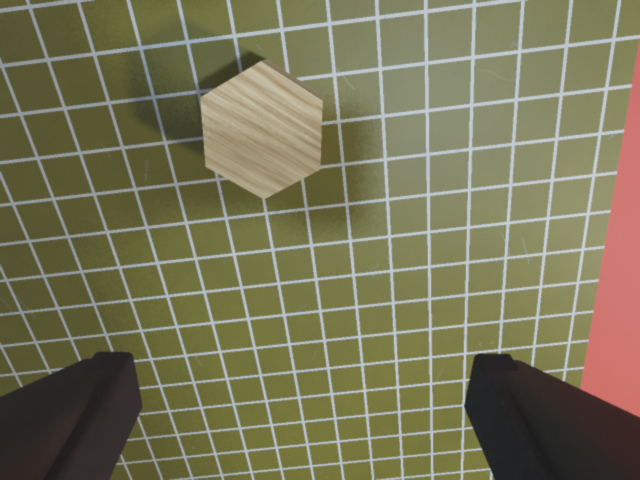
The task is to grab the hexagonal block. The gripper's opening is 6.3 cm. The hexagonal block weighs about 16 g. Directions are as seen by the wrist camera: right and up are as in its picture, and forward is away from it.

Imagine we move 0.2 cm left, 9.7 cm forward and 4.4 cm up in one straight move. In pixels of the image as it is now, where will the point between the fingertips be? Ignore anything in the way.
(307, 199)

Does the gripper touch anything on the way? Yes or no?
Yes
